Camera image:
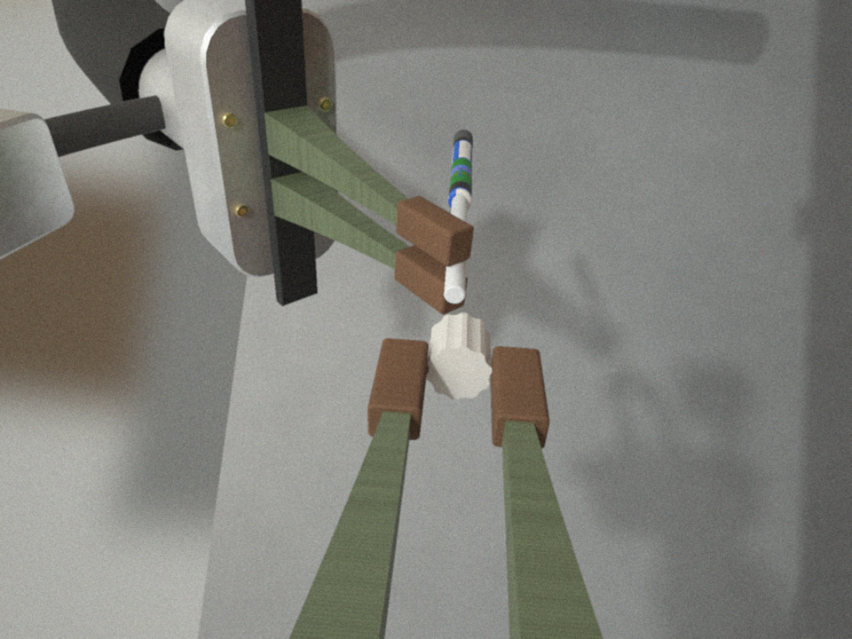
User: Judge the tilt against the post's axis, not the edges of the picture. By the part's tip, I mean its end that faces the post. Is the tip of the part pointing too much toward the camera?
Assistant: No

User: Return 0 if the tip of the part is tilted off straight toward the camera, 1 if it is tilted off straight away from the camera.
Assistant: 1

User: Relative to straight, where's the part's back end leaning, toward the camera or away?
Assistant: It's leaning toward the camera.

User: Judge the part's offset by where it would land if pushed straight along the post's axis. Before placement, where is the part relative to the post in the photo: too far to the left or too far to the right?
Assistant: It's too far to the right.

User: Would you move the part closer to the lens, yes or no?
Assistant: Yes

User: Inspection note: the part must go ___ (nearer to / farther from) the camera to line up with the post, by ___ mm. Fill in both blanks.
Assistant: Nearer to, 4.5 mm
